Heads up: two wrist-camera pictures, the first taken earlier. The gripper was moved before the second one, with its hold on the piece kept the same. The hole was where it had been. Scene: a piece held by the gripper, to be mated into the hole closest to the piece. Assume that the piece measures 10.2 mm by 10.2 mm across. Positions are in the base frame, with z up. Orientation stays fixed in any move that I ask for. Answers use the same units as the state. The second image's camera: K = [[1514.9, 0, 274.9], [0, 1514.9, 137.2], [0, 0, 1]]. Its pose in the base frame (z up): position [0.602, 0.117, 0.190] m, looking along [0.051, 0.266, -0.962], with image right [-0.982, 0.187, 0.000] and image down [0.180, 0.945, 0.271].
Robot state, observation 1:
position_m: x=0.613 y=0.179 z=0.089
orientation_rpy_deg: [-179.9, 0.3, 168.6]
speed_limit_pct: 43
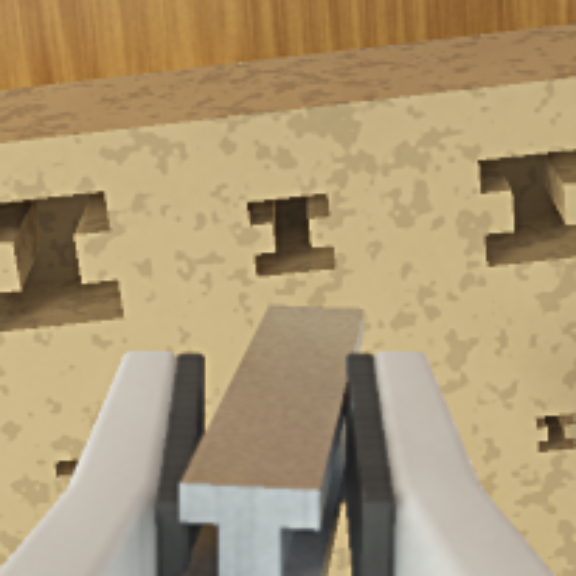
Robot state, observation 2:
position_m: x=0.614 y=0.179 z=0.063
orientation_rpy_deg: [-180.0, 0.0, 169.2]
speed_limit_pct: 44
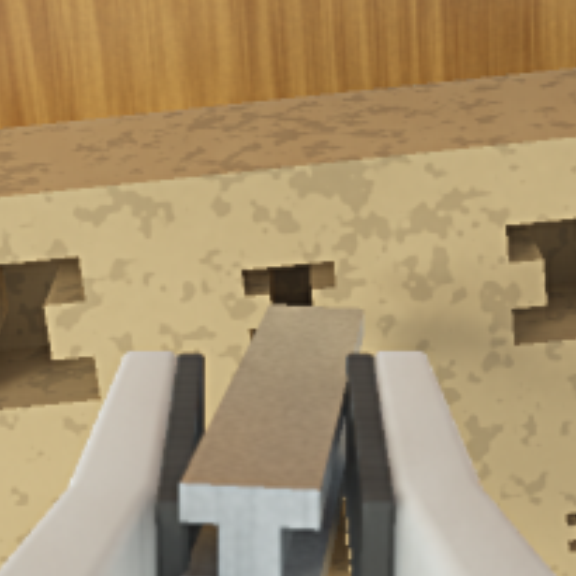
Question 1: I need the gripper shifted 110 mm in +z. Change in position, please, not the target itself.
x=0.000 y=0.000 z=0.110

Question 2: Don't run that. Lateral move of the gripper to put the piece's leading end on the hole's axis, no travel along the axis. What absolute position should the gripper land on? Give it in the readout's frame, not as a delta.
x=0.616 y=0.179 z=0.063
